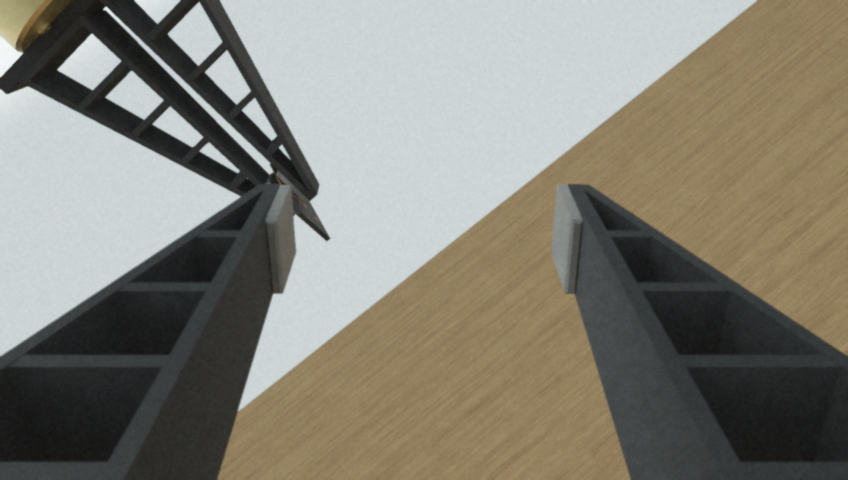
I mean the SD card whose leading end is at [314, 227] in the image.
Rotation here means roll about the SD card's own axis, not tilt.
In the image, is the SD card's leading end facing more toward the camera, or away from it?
Toward
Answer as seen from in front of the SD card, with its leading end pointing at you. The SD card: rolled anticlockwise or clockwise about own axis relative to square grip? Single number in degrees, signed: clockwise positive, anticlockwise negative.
+8
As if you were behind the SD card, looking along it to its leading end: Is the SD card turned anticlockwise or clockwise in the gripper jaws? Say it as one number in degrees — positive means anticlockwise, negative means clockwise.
+8
